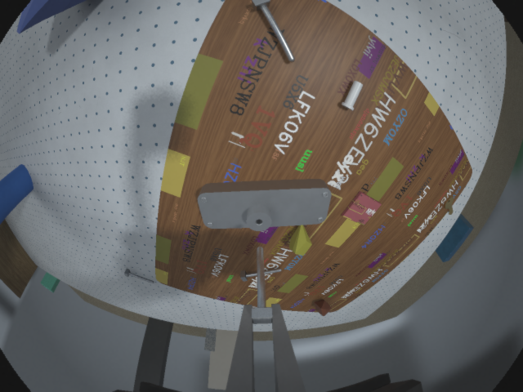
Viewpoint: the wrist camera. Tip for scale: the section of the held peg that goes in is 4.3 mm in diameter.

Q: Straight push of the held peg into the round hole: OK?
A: Yes. It's lined up and straight, so slide it straight in.

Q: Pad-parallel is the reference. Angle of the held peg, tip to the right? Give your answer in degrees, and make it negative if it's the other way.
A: 0
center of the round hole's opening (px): [259, 222]
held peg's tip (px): [259, 247]
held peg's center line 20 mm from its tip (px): [260, 273]
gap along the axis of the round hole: 25 mm
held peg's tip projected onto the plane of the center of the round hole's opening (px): [259, 222]
